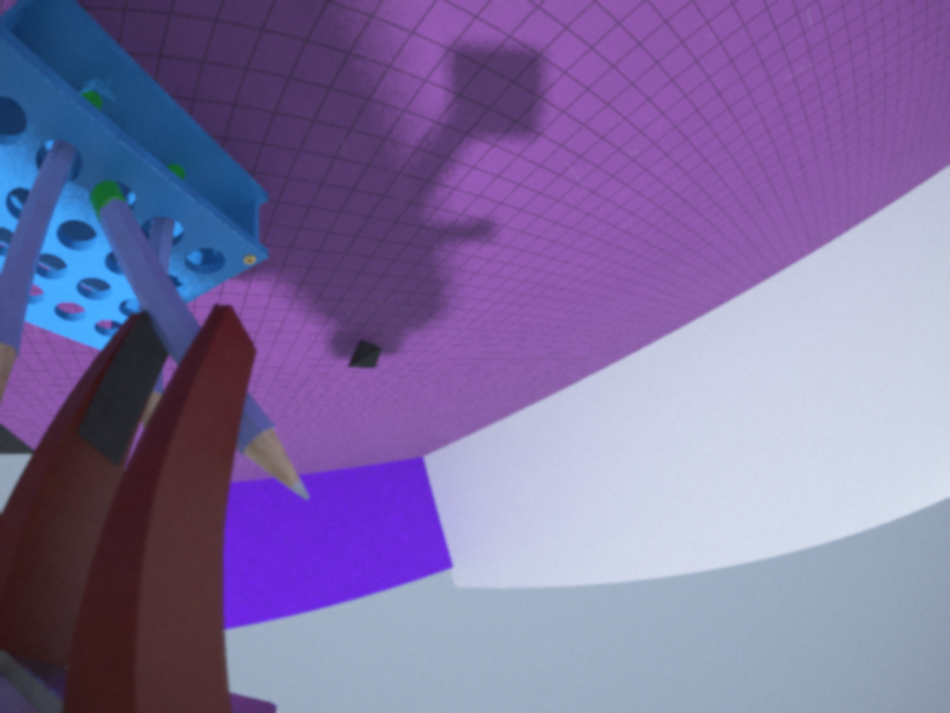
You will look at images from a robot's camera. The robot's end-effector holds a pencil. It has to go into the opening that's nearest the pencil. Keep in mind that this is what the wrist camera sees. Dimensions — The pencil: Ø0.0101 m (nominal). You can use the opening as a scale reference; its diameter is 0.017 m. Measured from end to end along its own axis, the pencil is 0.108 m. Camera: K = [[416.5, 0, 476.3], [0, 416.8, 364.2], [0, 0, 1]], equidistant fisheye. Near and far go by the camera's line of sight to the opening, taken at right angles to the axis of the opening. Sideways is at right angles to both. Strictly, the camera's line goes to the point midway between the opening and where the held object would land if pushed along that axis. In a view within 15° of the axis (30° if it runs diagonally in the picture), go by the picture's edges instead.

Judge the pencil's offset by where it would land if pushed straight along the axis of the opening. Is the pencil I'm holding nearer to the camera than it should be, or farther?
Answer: It's nearer than it should be.
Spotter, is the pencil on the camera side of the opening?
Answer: Yes
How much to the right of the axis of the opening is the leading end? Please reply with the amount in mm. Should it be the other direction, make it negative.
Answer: -3.7
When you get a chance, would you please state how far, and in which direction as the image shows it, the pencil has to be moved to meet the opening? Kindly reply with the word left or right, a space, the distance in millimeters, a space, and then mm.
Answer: right 3.7 mm
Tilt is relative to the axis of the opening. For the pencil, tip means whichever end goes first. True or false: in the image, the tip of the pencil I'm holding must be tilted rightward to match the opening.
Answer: True
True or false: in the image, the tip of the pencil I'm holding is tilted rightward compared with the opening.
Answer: False
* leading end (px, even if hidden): (103, 192)
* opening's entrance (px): (112, 199)
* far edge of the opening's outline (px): (107, 216)
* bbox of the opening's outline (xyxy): [89, 180, 135, 217]
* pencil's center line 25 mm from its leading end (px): (128, 242)
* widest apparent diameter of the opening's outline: 46 px
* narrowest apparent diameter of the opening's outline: 36 px
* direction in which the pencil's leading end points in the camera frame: [-0.69, -0.73, 0.00]
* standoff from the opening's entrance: 4.7 mm
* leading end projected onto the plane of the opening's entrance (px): (107, 181)
